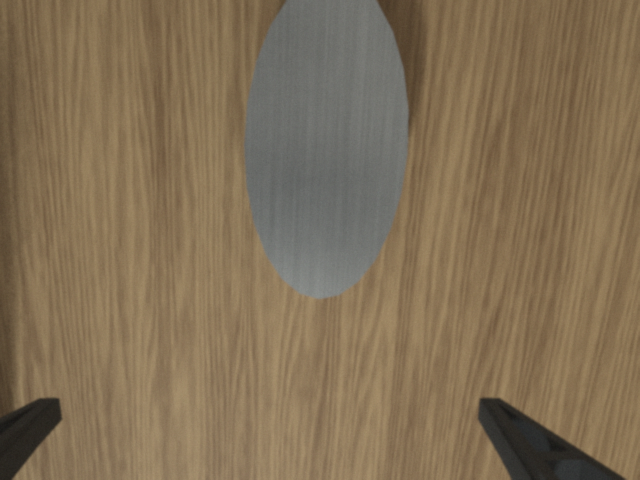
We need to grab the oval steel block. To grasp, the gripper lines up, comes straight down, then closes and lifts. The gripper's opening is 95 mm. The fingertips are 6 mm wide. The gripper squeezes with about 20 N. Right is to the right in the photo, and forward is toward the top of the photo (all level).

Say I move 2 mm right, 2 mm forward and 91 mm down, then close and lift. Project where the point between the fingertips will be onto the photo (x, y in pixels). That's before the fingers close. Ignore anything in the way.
(296, 277)

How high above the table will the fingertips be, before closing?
10 mm

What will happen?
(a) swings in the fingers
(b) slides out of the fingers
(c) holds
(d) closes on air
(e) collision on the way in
b

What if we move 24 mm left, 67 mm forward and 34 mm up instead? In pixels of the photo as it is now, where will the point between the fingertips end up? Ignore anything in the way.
(26, 74)

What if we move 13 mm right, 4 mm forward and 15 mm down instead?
(327, 361)

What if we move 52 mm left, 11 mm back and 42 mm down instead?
(124, 364)

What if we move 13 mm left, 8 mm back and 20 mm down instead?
(231, 390)
